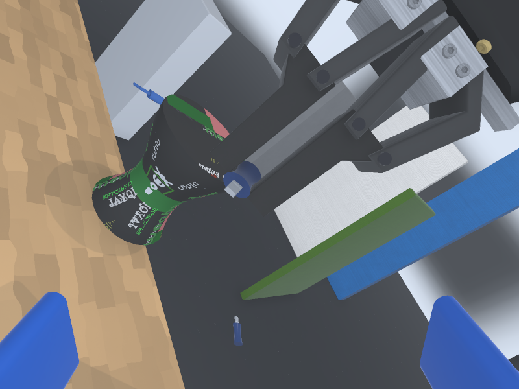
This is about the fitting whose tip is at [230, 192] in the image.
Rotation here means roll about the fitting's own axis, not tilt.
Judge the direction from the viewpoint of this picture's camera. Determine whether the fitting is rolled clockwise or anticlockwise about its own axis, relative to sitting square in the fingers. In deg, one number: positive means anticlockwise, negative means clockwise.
8
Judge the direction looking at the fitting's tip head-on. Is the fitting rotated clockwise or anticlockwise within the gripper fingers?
anticlockwise
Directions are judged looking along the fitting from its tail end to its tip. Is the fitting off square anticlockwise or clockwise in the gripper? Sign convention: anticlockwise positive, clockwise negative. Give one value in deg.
-8
